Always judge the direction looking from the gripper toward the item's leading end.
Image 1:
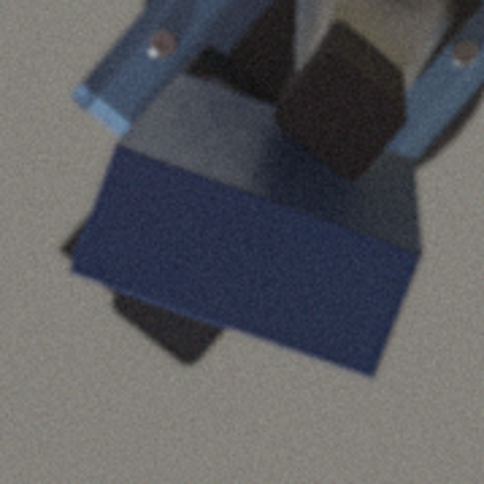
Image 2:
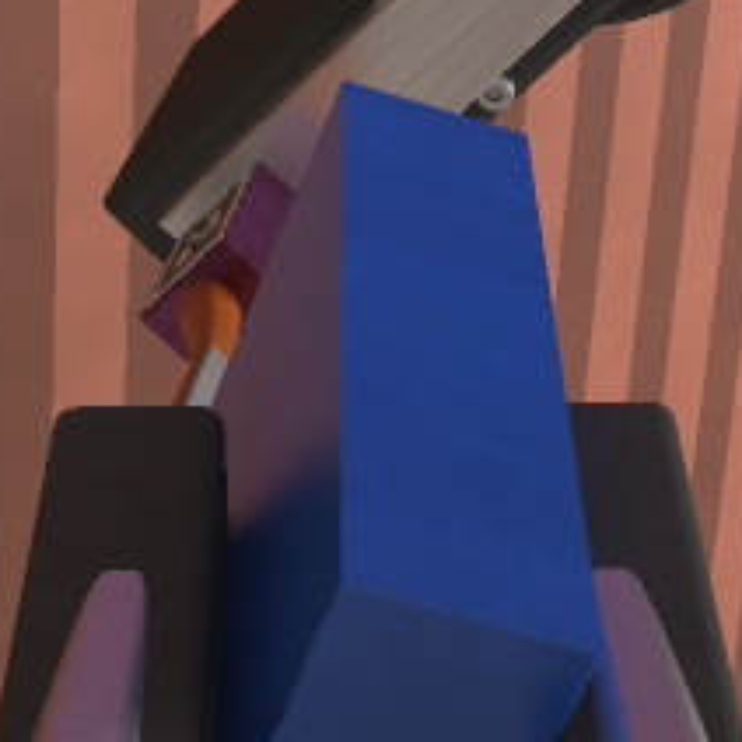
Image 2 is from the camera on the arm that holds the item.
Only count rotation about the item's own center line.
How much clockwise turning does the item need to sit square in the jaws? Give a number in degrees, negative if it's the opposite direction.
-20

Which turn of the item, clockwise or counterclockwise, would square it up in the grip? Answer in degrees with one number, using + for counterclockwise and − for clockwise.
+20
